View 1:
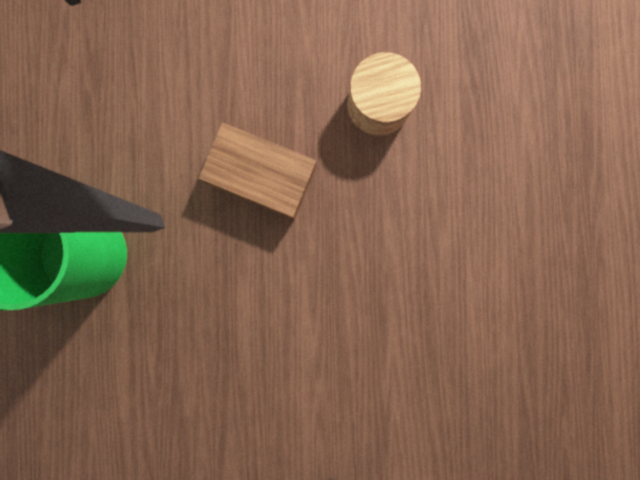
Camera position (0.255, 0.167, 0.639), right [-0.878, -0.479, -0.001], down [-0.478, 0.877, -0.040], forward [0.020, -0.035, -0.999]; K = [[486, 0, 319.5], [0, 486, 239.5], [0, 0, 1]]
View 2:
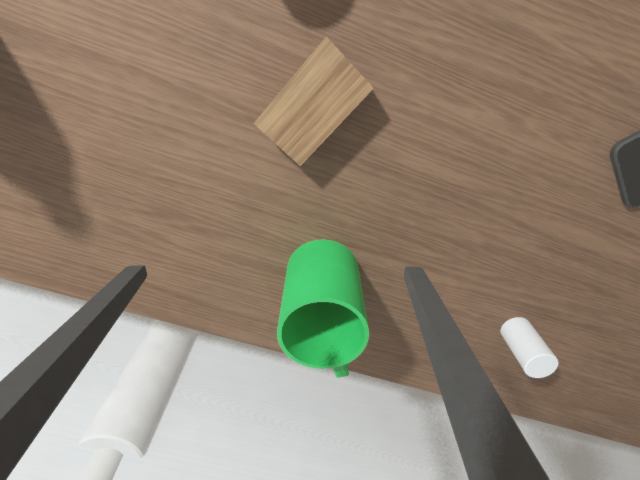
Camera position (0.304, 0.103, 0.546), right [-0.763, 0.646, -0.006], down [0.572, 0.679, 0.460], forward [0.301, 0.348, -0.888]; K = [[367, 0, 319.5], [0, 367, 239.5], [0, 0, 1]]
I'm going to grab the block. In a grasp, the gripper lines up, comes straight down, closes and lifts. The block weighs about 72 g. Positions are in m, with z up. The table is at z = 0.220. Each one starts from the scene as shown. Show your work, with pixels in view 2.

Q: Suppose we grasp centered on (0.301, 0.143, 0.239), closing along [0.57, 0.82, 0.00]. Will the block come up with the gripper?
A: Open fingertips: (354, 12) and (361, 157)
Their height above the table: 0.019 m
Way in: clear.
The fingers overlap it by 0.011 m from their tips.
They meet a corner or a slope.
That's too steep for friction to hold.
Answer: No.

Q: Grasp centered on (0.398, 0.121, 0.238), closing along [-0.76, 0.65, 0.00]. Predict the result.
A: Open fingertips: (188, 149) and (313, 149)
Their height above the table: 0.018 m
Way in: a finger hits the block at (315, 149).
Answer: A finger hits the block on the way in.

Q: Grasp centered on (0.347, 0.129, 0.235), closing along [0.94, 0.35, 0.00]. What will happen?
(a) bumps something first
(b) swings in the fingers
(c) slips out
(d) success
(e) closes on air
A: Open fingertips: (273, 170) and (334, 52)
Their height above the table: 0.015 m
Way in: a finger hits the block at (334, 45).
Answer: a

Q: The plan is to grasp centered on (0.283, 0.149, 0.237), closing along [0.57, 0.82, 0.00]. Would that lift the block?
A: Open fingertips: (380, 1) and (382, 149)
Their height above the table: 0.017 m
Way in: clear.
Between the pads: nothing. They close 0.005 m to the side of it.
Answer: No

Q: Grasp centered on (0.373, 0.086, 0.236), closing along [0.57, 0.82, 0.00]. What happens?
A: Open fingertips: (227, 17) and (253, 159)
Their height above the table: 0.016 m
Way in: clear.
Between the pads: nothing. They close 0.005 m to the side of it.
Answer: The fingers miss it, and close on air.

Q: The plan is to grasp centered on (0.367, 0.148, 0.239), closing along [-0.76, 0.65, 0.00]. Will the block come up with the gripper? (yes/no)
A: Open fingertips: (236, 150) and (361, 151)
Their height above the table: 0.019 m
Way in: clear.
The fingers overlap it by 0.010 m from their tips.
They meet a corner or a slope.
That's too steep for friction to hold.
Answer: no

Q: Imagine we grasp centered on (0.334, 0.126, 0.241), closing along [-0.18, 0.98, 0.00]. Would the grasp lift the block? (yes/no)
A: Open fingertips: (257, 55) and (361, 145)
Their height above the table: 0.021 m
Way in: clear.
The fingers overlap it by 0.008 m from their tips.
Width at the pads: 0.049 m
Once gripped, the pads press on it head-on.
Weight: about 72 g
Center of mass: (312, 103), 0.001 m horizontally from the middle of where it's gripped
The pads can hold that.
Answer: yes
